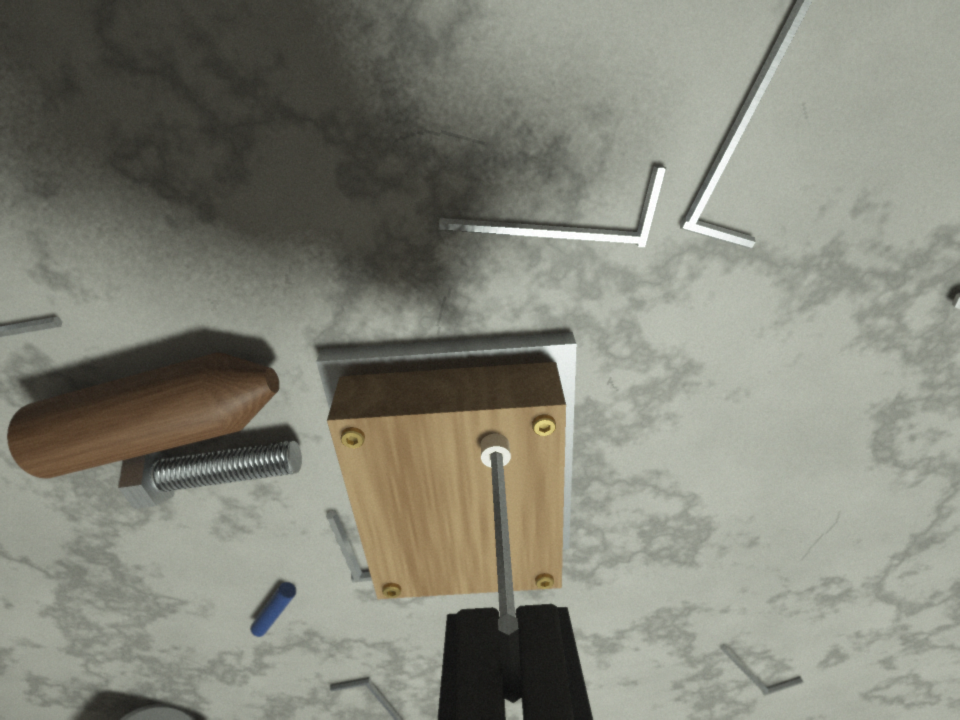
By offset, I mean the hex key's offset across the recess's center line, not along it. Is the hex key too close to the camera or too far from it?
Too close
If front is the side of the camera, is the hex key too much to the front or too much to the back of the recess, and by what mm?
Too much to the front, 11.2 mm.
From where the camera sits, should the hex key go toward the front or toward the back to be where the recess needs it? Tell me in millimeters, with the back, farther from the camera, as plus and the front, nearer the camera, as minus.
+11.2 mm
